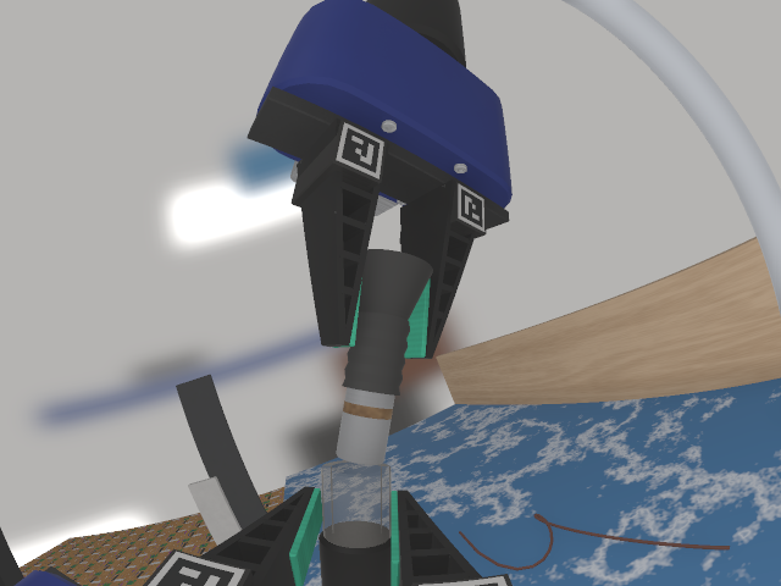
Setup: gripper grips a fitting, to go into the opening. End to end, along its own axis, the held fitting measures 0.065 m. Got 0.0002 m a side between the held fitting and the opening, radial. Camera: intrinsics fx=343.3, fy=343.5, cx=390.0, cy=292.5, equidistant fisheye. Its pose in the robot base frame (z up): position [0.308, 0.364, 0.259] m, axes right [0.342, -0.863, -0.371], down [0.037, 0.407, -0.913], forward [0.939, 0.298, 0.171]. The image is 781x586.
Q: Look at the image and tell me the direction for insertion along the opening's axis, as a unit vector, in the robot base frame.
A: [-0.20, 0.32, -0.93]
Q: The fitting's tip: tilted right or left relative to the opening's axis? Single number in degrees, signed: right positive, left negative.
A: -9
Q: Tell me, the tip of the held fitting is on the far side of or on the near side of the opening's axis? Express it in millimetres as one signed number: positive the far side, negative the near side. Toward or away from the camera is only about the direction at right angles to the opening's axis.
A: 2.2
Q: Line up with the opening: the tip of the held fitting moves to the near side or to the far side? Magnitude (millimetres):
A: 2.2 mm to the near side
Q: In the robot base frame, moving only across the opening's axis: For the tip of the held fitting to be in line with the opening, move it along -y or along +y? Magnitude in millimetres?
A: 0.1 mm -y
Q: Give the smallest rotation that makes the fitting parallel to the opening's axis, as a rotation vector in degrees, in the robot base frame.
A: [-8, -4, 0]
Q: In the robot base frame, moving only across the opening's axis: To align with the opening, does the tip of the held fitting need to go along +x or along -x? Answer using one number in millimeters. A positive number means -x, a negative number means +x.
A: 2.5
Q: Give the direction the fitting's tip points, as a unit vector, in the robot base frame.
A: [-0.26, 0.45, -0.86]
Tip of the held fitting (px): (359, 458)
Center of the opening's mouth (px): (356, 467)
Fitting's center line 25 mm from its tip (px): (372, 383)
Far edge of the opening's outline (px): (356, 462)
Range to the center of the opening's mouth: 11.2 cm
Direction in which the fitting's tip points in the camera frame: [-0.16, 0.95, -0.25]
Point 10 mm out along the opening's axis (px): (356, 437)
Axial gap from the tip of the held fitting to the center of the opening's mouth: 2.6 mm
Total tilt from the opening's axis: 9°
